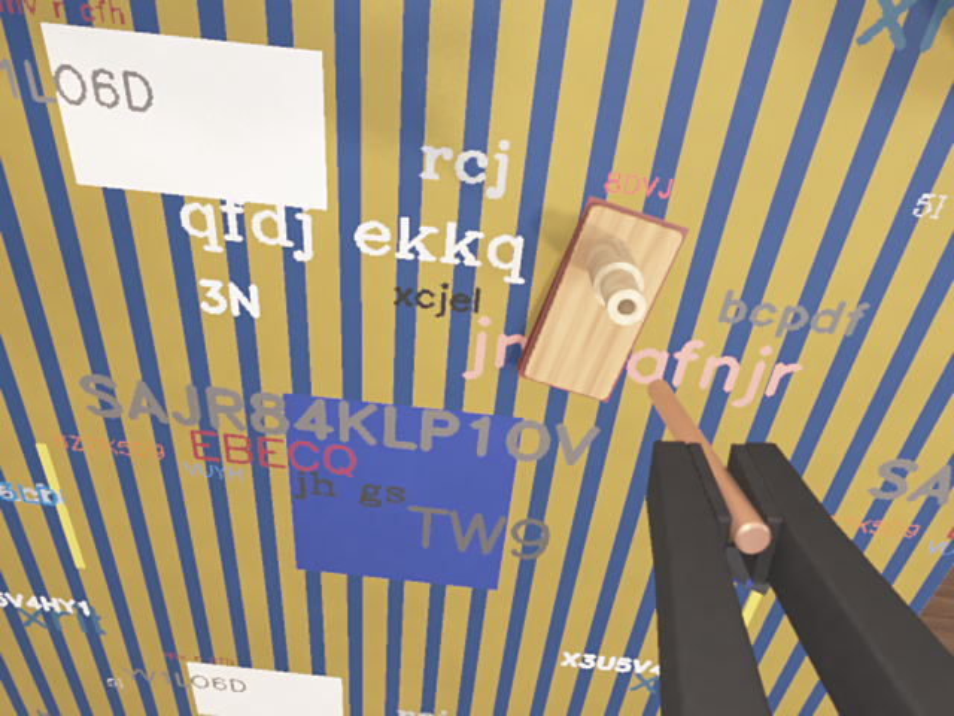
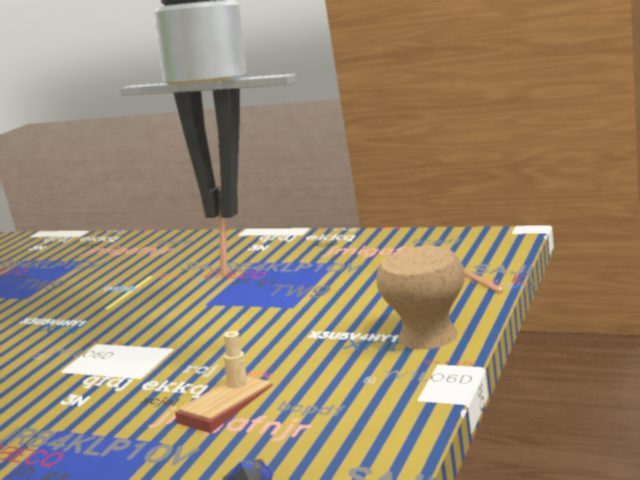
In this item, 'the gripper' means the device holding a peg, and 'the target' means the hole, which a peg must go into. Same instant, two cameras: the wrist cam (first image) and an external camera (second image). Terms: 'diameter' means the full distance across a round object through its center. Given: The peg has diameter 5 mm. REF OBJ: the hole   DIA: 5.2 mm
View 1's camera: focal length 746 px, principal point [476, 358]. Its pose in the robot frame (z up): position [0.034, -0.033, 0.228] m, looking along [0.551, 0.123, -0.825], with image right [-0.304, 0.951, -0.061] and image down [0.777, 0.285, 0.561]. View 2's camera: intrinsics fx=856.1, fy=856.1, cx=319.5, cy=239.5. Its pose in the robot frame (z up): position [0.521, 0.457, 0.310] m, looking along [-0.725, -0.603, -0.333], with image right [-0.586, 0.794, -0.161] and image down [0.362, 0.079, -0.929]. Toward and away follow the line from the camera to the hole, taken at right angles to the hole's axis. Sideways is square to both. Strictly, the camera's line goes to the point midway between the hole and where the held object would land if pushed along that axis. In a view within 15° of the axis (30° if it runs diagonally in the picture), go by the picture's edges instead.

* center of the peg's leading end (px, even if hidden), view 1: [657, 388]
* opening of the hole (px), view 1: [626, 308]
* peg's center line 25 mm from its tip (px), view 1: [684, 430]
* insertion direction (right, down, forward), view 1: [0.02, -0.46, 0.89]
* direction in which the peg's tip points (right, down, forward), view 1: [0.02, -0.28, 0.96]
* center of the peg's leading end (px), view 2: [224, 275]
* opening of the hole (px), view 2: [231, 333]
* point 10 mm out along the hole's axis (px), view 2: [229, 321]
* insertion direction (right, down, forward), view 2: [0.09, 0.97, 0.24]
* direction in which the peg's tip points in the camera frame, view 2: [0.03, 1.00, 0.06]
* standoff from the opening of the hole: 45 mm
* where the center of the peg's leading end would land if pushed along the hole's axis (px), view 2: [231, 333]
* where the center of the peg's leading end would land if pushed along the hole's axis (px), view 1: [626, 307]

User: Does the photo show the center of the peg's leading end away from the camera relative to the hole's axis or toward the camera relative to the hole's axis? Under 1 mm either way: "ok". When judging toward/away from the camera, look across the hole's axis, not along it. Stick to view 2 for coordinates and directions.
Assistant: ok

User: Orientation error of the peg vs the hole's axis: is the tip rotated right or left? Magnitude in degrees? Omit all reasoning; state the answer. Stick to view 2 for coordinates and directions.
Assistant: 5° left

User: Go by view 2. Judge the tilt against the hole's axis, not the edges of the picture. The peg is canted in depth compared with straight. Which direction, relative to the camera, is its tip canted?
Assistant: Toward the camera

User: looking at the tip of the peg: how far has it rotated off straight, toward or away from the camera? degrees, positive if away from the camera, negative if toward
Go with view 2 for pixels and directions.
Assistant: -10°
